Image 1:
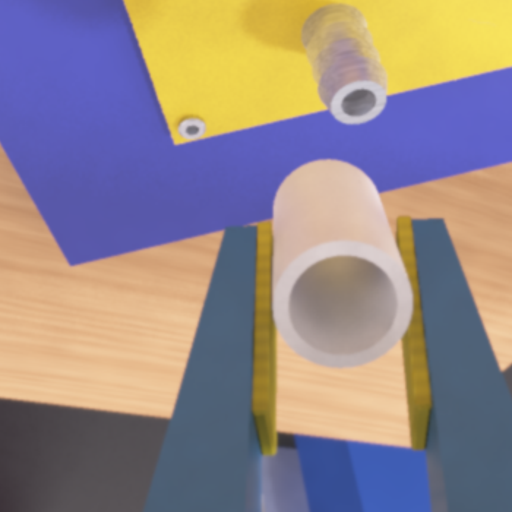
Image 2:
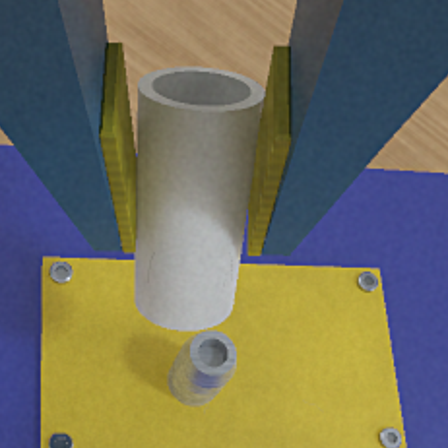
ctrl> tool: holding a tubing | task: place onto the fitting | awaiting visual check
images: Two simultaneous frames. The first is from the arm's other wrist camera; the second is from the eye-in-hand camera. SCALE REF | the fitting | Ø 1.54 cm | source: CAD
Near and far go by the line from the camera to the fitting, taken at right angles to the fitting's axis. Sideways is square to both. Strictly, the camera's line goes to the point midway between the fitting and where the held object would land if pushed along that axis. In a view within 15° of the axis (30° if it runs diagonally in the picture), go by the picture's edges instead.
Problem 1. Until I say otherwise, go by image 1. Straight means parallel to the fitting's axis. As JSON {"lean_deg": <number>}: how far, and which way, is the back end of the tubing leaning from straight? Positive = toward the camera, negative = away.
{"lean_deg": 30}

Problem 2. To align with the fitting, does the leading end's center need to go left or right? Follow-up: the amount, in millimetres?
right, 12.5 mm

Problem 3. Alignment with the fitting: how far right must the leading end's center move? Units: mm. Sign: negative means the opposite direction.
12.5

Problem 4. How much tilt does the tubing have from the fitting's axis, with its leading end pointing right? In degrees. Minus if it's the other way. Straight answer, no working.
1

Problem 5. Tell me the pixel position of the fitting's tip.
[358, 102]

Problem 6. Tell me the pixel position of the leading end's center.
[327, 210]

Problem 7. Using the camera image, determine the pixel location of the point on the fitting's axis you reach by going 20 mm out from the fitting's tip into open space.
[382, 169]

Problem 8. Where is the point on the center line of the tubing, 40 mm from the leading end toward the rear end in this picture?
[342, 301]

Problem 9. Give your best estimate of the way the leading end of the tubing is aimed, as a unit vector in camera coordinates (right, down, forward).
[-0.04, -0.31, 0.95]

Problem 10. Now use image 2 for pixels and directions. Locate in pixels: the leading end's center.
[183, 300]

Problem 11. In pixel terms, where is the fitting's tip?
[213, 352]

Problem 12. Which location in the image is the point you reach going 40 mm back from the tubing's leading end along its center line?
[200, 97]

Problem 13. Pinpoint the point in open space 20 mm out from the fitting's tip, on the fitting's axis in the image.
[233, 323]

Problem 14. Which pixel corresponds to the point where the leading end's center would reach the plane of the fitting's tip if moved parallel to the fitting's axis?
[163, 346]

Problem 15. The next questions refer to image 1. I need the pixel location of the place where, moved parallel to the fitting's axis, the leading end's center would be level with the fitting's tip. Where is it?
[299, 111]

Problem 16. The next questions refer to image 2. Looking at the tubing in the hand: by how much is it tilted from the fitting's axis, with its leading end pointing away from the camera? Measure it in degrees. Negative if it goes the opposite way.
-25

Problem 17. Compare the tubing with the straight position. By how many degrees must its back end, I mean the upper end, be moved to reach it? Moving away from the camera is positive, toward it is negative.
-25°
